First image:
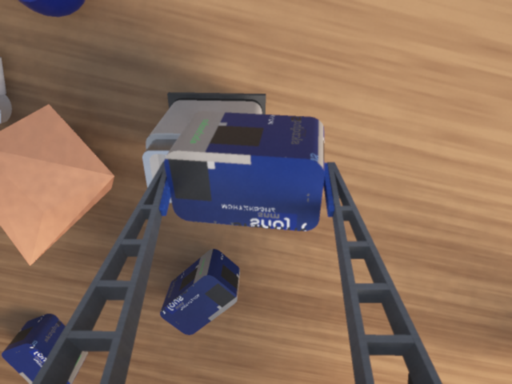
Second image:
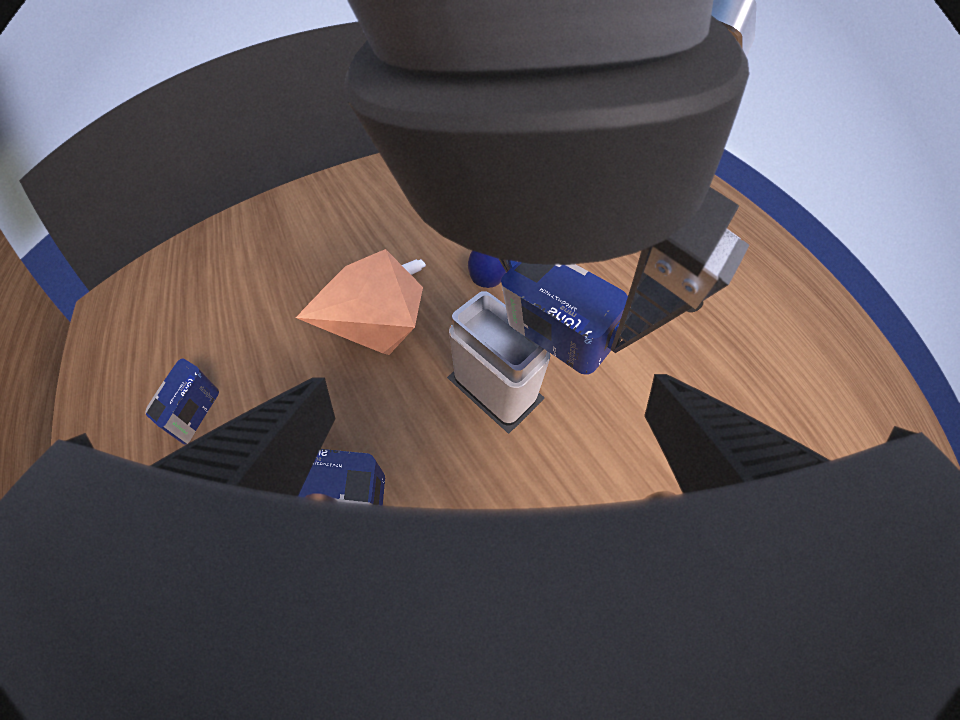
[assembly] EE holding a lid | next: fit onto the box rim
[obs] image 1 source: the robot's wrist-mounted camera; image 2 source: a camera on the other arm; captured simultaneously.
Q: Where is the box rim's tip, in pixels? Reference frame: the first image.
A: [199, 178]
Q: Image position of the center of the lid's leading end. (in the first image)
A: [256, 148]
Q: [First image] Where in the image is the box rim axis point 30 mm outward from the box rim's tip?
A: [188, 212]
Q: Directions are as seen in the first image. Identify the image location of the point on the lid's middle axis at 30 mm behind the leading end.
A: [244, 188]
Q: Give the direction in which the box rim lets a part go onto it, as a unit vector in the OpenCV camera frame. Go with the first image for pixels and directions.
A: [0.02, -0.50, 0.86]
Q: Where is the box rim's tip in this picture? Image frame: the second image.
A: [500, 327]
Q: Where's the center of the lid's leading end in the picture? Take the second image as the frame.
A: [562, 328]
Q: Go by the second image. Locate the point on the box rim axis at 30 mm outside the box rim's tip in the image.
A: [502, 293]
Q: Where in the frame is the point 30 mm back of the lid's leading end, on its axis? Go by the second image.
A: [563, 292]
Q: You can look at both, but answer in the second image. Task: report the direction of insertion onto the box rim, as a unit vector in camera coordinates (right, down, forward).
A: [0.00, 0.50, 0.87]
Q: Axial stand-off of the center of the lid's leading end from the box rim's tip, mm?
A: 7.4 mm
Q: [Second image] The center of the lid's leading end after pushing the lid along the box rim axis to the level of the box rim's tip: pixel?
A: [560, 336]
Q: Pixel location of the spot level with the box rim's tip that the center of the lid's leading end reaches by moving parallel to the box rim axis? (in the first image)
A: [256, 141]
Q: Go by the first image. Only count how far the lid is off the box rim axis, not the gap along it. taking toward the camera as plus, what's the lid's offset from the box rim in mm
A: +25.5 mm
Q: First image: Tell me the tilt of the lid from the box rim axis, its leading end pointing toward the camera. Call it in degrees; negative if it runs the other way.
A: 8
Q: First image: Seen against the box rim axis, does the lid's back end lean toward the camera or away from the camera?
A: Away
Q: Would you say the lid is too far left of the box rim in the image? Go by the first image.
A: No
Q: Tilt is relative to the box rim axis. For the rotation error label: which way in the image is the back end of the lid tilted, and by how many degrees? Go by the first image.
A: Left, 5°
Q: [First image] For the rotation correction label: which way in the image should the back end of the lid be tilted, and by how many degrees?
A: Right, 5°
